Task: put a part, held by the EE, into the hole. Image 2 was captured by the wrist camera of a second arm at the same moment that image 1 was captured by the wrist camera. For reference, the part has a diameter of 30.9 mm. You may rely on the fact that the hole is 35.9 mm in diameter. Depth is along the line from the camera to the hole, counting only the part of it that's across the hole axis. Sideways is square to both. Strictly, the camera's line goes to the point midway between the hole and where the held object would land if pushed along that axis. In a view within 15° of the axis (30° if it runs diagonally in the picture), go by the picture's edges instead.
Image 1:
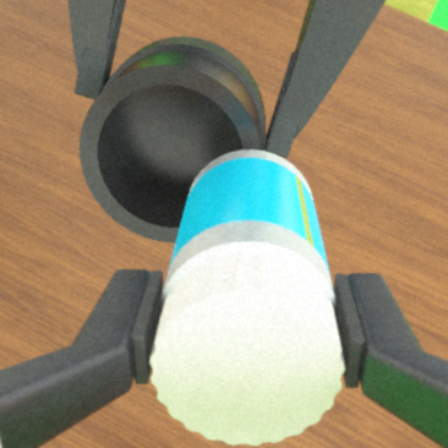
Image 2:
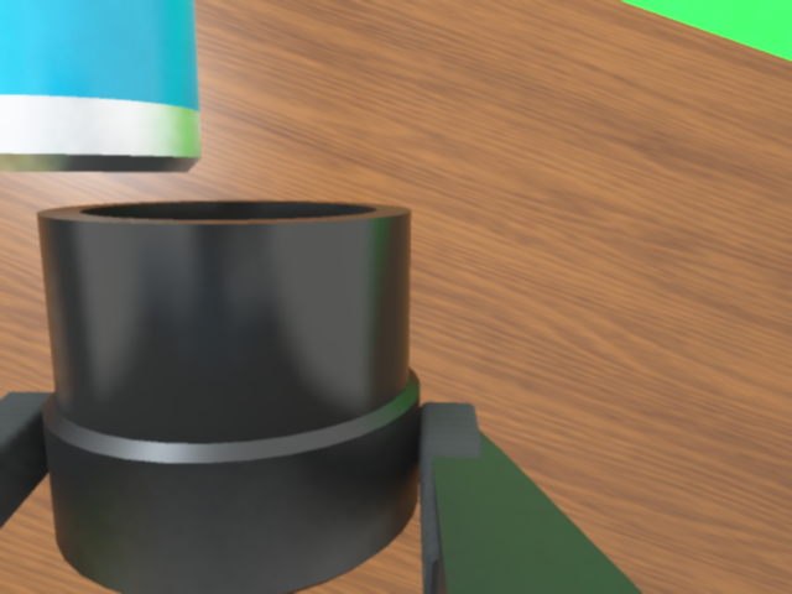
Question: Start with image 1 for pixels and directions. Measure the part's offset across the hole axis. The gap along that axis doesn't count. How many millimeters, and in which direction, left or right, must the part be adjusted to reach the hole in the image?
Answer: 21.2 mm, left
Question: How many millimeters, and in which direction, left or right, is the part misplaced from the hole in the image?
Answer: 21.2 mm, right
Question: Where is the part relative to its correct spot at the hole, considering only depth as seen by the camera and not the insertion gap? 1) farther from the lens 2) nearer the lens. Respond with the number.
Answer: 1
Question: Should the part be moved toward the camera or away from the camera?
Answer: toward the camera
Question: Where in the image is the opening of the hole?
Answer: (170, 160)
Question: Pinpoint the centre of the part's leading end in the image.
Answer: (249, 208)
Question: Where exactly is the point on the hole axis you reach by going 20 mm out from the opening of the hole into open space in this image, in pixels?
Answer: (159, 189)
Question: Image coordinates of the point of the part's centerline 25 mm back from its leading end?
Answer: (249, 253)
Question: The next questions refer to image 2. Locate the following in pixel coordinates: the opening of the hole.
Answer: (236, 208)
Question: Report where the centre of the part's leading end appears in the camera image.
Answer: (81, 171)
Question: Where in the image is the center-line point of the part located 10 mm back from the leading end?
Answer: (74, 93)
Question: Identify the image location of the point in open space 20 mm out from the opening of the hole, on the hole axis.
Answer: (229, 42)
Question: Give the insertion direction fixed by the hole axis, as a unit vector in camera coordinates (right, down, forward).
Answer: [-0.01, 0.98, 0.20]
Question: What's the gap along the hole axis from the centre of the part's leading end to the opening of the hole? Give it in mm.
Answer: 4.4 mm
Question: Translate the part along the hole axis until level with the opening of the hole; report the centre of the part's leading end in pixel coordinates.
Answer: (84, 205)
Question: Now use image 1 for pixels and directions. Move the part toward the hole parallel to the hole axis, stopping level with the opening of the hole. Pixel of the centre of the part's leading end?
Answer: (250, 201)
